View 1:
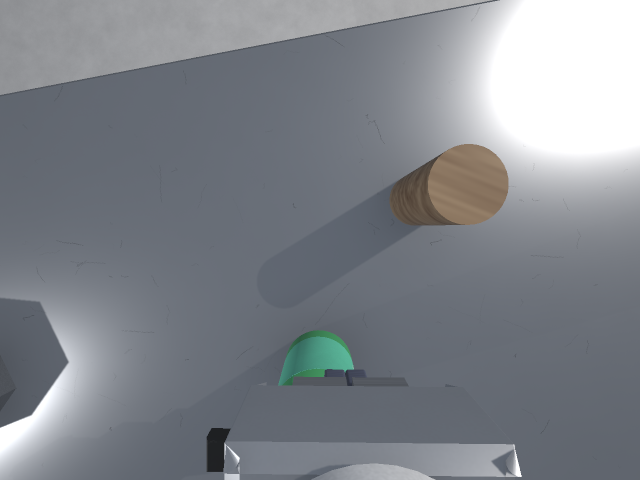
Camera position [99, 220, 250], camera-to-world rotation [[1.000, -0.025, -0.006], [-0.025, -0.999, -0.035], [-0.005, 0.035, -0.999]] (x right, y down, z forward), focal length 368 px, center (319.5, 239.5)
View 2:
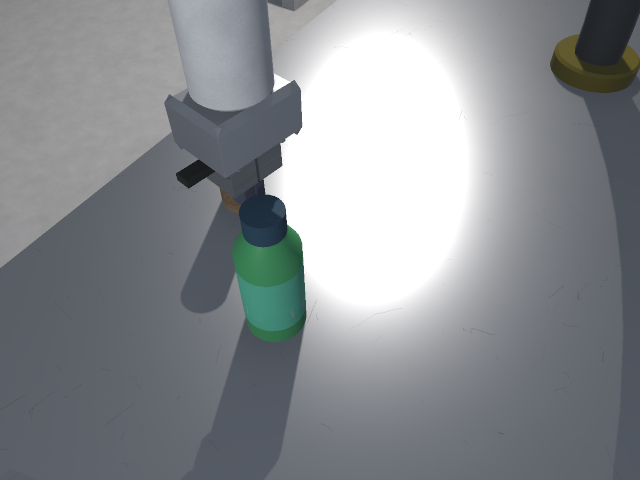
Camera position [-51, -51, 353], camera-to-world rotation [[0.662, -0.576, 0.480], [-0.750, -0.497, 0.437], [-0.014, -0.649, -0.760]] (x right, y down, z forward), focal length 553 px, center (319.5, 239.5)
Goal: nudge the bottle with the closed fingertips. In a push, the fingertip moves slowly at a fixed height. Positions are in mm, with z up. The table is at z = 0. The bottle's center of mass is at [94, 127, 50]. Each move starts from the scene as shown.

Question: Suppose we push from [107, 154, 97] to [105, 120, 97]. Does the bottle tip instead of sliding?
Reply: Yes.

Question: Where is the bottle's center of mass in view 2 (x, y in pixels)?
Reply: [271, 275]

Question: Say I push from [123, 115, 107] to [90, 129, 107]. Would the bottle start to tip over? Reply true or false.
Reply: true
